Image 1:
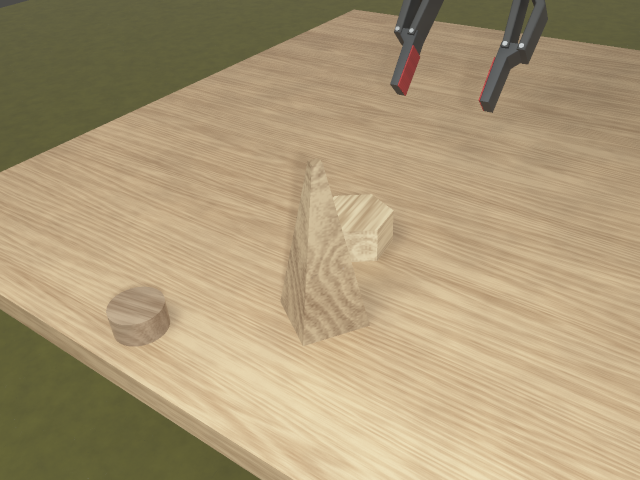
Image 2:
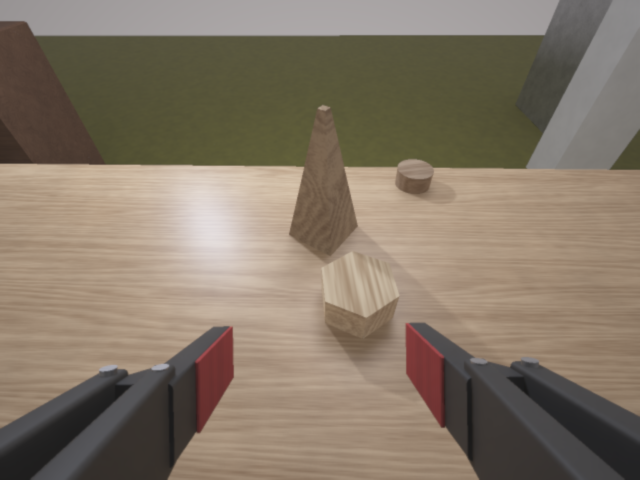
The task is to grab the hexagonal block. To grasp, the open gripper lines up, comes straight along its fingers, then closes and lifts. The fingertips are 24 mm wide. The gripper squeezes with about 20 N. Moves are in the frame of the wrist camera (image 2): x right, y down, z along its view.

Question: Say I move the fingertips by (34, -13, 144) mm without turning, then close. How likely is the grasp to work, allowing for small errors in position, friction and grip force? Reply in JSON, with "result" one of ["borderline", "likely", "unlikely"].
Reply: {"result": "likely"}
